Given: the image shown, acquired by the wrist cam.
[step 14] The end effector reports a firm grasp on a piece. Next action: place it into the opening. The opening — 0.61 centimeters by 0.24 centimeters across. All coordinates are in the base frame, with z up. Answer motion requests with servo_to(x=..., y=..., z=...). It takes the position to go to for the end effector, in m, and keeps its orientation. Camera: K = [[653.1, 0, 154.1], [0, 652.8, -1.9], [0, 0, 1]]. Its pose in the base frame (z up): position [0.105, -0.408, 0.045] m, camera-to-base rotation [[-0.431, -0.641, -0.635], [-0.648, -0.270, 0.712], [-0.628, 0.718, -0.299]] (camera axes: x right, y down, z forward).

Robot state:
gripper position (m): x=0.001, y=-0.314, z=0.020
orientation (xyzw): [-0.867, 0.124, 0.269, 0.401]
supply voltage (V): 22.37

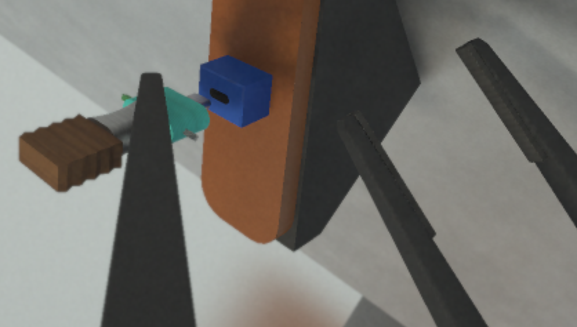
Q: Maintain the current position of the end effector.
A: servo_to(x=0.001, y=-0.314, z=0.020)
